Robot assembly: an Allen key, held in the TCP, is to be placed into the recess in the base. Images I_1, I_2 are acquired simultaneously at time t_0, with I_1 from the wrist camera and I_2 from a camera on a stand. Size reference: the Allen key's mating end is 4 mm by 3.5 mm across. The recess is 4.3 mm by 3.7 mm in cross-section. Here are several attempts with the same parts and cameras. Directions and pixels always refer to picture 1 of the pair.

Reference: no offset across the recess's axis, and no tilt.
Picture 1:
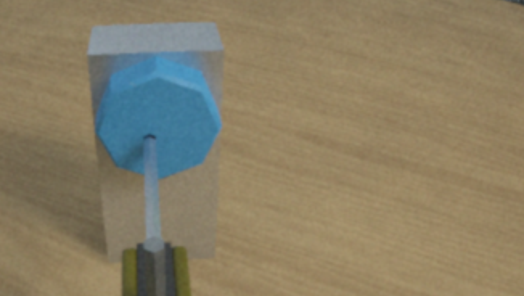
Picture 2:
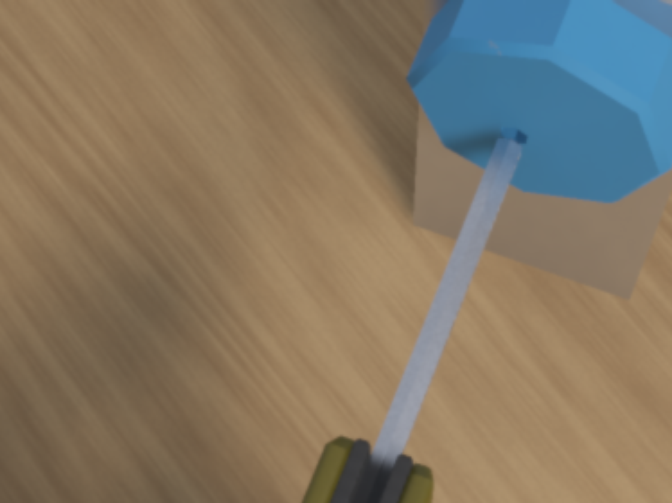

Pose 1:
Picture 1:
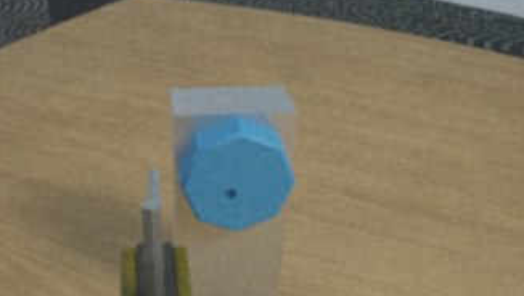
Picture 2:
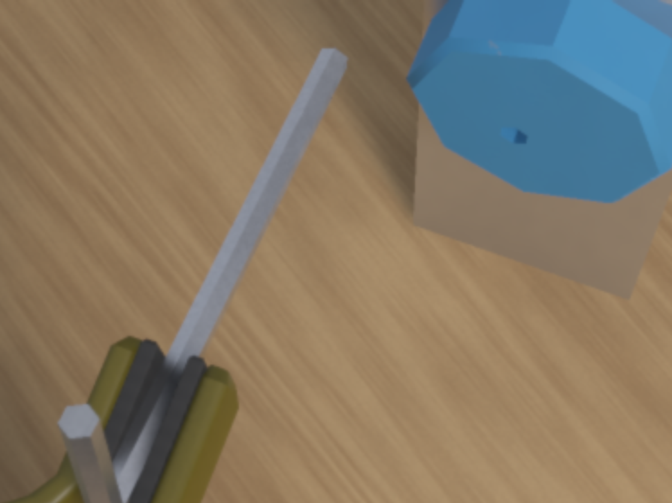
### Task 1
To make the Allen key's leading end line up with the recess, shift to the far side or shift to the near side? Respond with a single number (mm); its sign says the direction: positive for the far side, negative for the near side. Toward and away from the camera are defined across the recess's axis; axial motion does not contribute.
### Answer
13.8
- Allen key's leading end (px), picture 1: (153, 173)
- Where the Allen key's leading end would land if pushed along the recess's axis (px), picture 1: (153, 167)

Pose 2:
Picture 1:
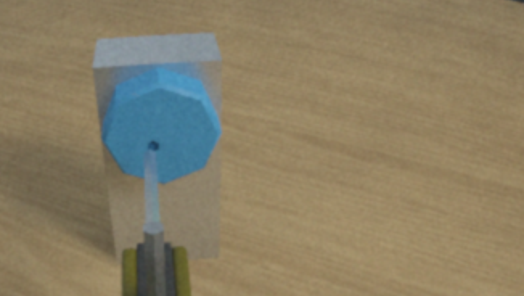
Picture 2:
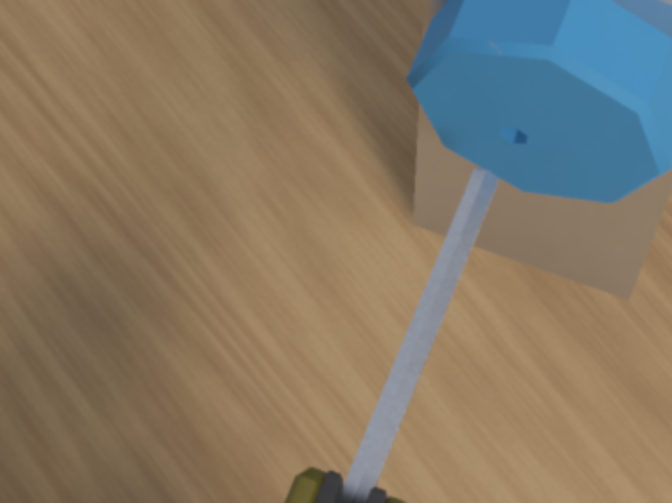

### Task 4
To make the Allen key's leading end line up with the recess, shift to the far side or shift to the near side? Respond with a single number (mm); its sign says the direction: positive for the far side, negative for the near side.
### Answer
2.7
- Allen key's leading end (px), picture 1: (149, 155)
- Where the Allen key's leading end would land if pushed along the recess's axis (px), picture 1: (149, 139)
